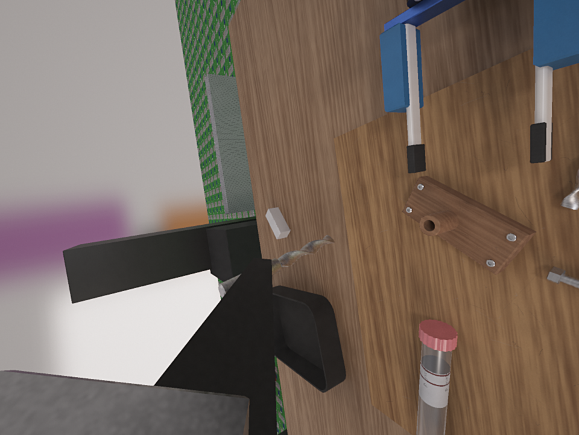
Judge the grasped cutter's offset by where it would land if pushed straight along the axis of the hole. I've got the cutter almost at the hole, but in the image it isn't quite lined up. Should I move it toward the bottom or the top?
bottom
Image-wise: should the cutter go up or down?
Down
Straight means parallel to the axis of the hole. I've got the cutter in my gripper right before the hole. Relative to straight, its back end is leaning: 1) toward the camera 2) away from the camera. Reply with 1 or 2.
1
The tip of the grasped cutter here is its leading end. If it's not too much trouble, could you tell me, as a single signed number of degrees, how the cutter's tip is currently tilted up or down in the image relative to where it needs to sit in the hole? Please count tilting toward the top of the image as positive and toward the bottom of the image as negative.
+9°
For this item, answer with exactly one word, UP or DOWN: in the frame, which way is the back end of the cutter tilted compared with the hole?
DOWN
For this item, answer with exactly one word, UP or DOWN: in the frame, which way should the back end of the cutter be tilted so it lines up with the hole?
UP
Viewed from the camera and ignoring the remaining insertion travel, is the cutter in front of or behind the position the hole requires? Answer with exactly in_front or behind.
behind
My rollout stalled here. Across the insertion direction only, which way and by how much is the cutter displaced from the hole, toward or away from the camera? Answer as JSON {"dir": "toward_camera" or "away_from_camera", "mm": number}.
{"dir": "away_from_camera", "mm": 19}
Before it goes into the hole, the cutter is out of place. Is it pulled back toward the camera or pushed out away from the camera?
Pushed out
